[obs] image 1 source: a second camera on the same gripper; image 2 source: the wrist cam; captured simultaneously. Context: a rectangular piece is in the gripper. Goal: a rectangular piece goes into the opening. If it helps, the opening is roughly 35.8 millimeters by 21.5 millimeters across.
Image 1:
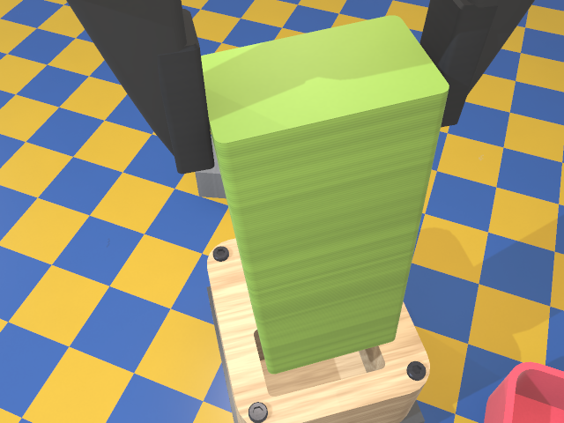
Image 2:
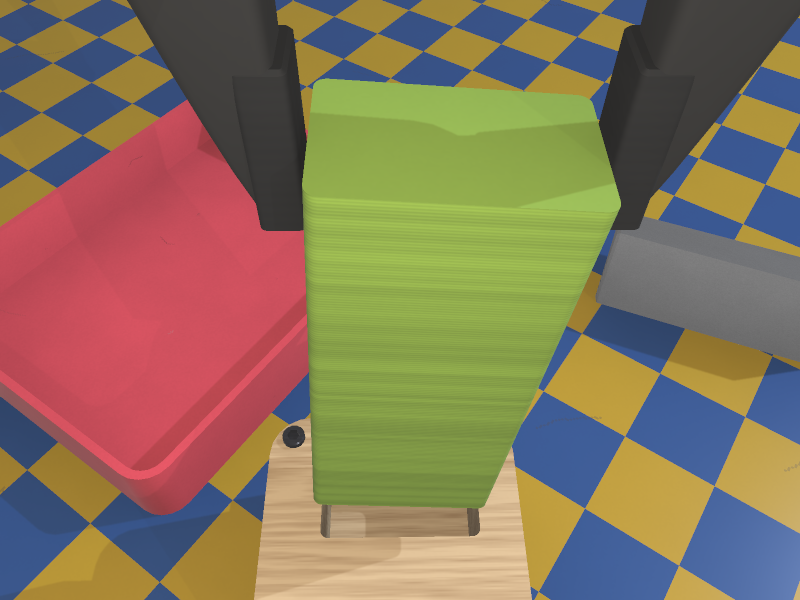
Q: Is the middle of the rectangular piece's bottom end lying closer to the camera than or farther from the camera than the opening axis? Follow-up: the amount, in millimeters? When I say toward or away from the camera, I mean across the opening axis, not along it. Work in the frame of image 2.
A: 0.1 mm closer
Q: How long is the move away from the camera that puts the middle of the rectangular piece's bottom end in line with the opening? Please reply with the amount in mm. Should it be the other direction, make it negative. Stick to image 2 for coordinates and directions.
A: +0.1
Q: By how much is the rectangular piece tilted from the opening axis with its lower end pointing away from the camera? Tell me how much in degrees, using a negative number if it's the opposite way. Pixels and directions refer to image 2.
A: +1
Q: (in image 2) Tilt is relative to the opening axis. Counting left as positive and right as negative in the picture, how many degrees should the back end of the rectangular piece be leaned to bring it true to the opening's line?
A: 4°
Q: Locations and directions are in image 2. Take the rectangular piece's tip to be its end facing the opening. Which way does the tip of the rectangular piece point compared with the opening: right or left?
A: Left
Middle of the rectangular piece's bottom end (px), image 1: (322, 322)
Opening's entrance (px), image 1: (318, 348)
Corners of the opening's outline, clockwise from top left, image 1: (252, 330), (361, 304), (387, 367), (269, 398)
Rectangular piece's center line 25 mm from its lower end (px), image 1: (320, 275)
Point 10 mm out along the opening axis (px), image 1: (320, 333)
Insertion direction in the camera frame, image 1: [0.00, 0.63, 0.78]
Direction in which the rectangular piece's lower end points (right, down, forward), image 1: [0.07, 0.62, 0.78]
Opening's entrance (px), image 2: (399, 491)
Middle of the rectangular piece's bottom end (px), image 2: (400, 458)
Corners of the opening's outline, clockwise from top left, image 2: (324, 450), (473, 448), (480, 536), (319, 538)
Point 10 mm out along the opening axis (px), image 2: (400, 472)
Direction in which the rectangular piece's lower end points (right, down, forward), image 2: [-0.08, 0.61, 0.79]
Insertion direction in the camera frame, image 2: [0.00, 0.63, 0.78]
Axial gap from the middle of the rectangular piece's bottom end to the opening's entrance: 17.1 mm
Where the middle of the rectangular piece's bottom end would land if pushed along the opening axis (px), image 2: (399, 491)
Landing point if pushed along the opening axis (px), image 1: (318, 348)
